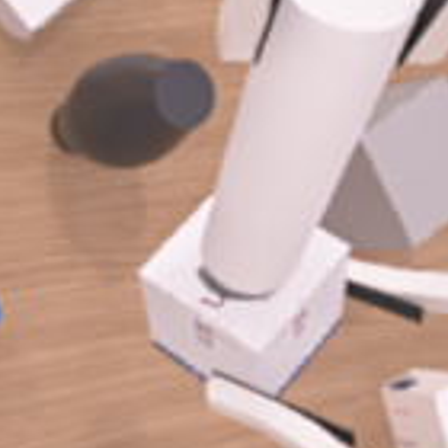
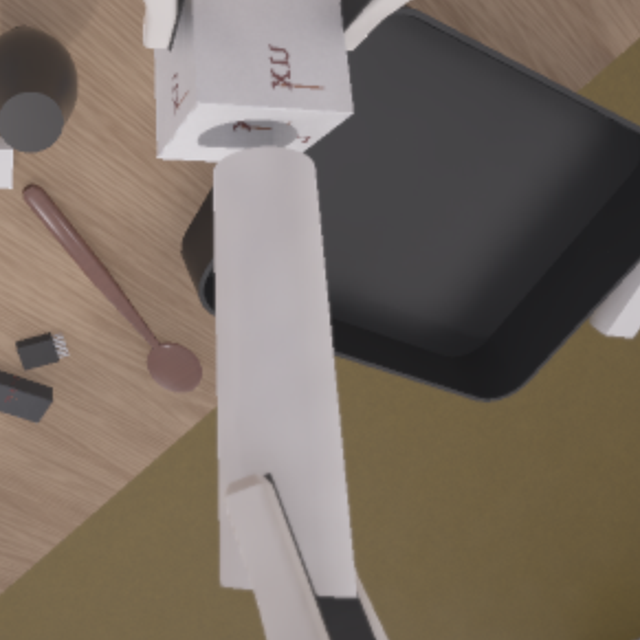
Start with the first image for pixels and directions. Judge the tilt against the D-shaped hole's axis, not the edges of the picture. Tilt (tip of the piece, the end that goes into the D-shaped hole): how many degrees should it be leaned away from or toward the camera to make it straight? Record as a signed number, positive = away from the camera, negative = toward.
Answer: -3°
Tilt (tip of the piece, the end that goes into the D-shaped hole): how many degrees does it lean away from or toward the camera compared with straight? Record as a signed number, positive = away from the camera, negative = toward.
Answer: 3°
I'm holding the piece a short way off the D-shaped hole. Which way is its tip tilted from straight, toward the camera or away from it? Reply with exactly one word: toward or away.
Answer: away
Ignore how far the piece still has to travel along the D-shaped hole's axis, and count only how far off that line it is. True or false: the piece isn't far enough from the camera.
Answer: True
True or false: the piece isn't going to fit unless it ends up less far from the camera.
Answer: False
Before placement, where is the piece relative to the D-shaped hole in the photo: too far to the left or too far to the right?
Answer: It's too far to the right.
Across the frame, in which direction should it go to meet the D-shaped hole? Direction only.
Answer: left
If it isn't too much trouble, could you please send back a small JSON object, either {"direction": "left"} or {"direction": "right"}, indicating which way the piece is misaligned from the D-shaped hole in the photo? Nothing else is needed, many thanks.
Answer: {"direction": "right"}
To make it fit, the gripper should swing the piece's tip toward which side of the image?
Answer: Right
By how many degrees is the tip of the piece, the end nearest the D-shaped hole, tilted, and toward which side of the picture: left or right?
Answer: 12° to the left
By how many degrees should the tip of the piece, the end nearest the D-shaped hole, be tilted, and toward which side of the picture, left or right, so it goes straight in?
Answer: 12° to the right
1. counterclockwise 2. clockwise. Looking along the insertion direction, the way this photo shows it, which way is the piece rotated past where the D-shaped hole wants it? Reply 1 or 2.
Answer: 2
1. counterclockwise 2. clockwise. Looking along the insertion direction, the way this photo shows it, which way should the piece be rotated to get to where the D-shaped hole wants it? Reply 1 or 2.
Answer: 1
